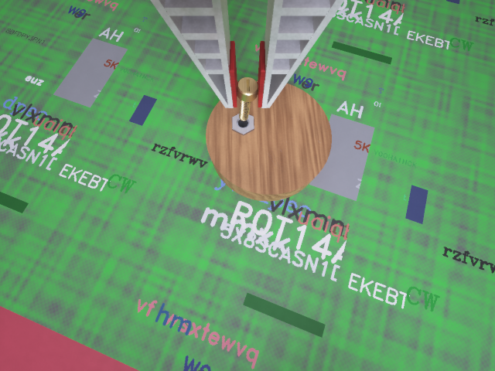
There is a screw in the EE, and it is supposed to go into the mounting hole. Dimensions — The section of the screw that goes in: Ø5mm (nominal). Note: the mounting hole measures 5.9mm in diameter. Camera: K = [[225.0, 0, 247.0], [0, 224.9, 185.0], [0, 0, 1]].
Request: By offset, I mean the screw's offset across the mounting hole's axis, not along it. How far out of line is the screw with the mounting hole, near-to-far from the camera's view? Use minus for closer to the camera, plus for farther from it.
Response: -3.4 mm
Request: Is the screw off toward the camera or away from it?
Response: toward
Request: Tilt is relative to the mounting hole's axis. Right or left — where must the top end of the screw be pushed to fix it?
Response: It must be pushed to the left.
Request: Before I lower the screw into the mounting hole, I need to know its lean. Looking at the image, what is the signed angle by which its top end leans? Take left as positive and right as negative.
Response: -6°
